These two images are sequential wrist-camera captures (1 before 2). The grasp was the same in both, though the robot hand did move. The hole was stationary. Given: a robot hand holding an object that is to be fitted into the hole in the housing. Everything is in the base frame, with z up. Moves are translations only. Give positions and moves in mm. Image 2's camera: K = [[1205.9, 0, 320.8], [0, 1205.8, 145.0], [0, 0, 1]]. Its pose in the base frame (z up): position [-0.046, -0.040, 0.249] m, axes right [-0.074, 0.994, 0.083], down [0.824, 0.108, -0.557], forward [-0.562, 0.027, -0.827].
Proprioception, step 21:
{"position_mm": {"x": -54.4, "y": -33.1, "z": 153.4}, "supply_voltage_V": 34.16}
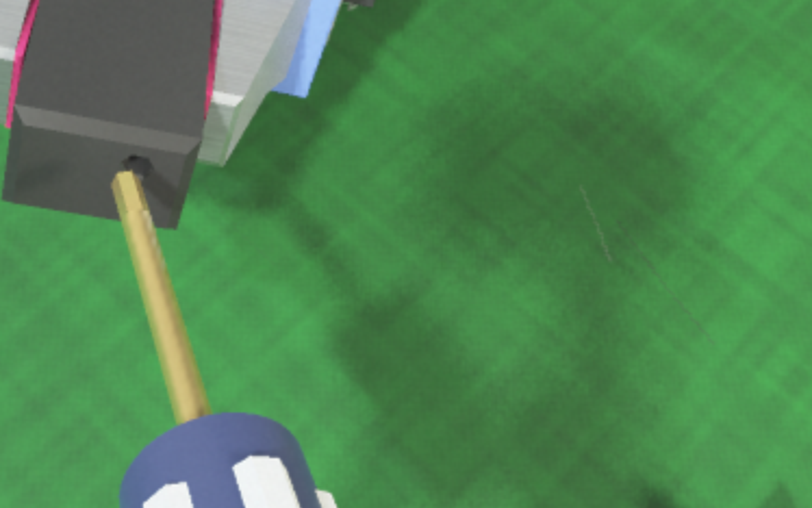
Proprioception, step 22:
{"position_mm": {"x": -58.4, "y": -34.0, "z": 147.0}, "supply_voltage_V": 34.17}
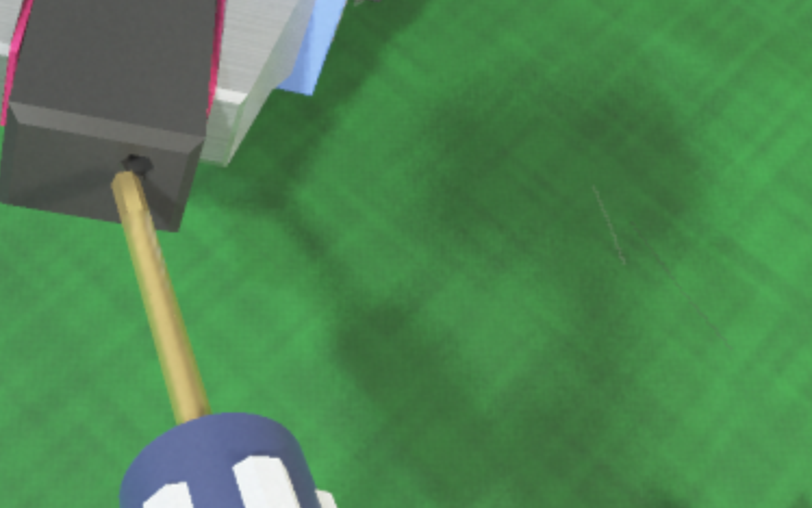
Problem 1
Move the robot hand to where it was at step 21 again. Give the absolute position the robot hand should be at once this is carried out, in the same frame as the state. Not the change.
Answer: {"x": -54.4, "y": -33.1, "z": 153.4}
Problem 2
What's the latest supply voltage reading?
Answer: 34.17 V
